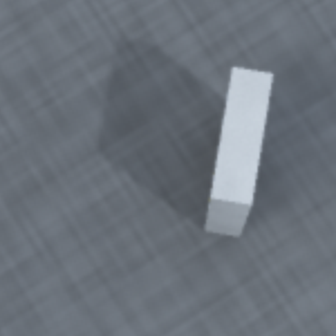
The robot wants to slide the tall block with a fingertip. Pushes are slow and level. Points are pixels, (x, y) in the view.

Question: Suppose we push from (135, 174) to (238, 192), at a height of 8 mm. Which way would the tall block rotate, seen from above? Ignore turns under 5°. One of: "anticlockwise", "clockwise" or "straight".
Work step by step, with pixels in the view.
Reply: In the view, it goes mostly right.
The center of mass is at (236, 157). Projected to the push's height, it's at (232, 172).
The push's line passes below the center of mass.
Pushing right, below the center of mass, turns it counterclockwise.
Answer: anticlockwise
